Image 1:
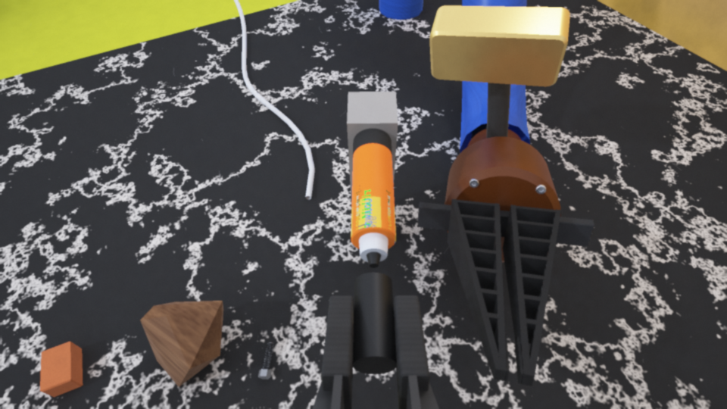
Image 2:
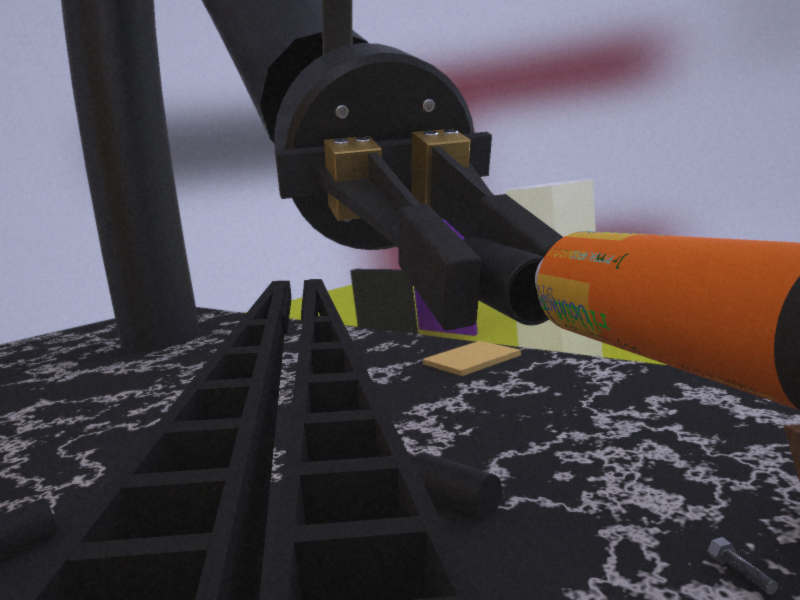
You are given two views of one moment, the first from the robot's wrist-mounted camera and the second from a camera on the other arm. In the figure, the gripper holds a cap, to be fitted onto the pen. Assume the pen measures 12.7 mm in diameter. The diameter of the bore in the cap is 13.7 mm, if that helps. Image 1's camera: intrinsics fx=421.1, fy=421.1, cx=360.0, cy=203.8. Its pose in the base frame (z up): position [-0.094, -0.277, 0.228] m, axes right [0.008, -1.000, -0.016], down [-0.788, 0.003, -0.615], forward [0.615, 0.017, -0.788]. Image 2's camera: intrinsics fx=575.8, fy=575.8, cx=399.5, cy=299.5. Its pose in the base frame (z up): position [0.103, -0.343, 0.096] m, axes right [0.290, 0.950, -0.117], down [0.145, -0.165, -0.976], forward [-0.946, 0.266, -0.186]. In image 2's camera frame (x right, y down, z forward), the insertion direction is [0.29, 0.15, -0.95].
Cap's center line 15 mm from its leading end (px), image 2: (505, 278)
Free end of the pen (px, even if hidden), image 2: (546, 275)
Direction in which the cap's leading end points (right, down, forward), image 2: [0.30, 0.23, -0.92]
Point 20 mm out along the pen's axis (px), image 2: (504, 266)
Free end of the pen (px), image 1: (373, 265)
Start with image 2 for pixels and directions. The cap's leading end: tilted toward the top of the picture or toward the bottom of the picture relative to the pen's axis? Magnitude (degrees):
5 degrees down
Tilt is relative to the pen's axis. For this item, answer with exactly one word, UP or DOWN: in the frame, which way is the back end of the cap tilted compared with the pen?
UP
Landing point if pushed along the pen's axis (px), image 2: (549, 295)
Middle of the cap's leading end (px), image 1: (373, 282)
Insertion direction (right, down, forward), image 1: [0.01, -0.79, 0.62]
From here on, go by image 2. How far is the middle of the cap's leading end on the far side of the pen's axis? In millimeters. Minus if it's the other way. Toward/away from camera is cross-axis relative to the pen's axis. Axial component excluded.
1.9
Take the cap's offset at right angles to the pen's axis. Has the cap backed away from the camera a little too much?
Yes
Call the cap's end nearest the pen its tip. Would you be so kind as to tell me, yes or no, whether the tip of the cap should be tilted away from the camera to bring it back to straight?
No
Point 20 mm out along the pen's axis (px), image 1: (374, 311)
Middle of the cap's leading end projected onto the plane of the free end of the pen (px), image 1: (373, 271)
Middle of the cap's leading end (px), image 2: (536, 291)
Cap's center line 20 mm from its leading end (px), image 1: (374, 327)
